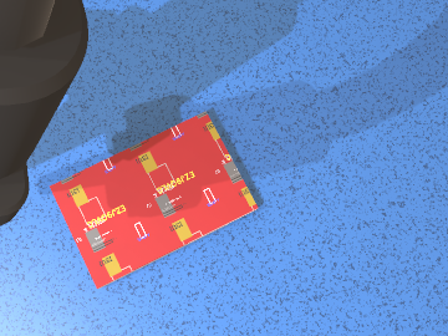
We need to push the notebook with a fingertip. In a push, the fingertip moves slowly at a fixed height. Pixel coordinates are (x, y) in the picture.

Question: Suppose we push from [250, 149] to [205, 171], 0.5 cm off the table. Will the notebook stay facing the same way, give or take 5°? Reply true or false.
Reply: true
